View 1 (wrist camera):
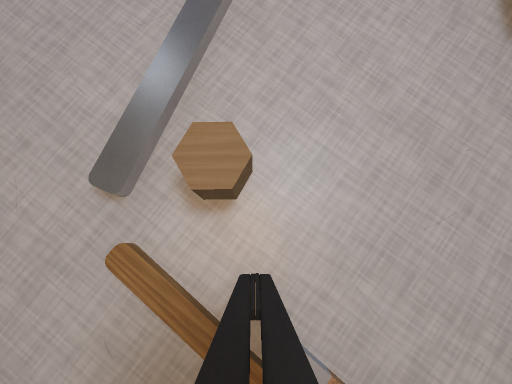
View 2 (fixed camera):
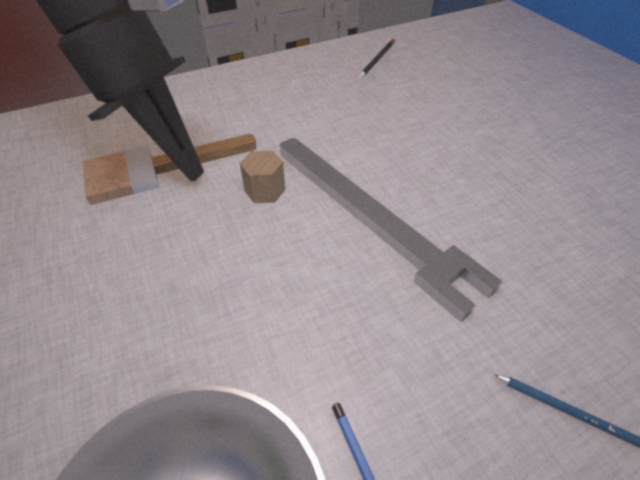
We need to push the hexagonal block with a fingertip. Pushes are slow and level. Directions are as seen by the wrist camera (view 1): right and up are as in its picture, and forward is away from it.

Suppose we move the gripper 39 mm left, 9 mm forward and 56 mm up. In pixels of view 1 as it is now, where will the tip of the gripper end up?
(193, 185)

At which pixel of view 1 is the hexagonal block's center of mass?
(216, 164)

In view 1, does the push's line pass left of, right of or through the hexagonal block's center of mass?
Left of it

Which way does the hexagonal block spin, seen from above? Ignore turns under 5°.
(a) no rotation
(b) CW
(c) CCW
b

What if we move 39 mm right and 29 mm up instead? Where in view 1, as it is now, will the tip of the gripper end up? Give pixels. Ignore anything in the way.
(320, 229)

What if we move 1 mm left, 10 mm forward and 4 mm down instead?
(253, 280)

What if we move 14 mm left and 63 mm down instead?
(232, 382)

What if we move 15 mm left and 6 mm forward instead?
(230, 275)

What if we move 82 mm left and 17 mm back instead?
(102, 288)
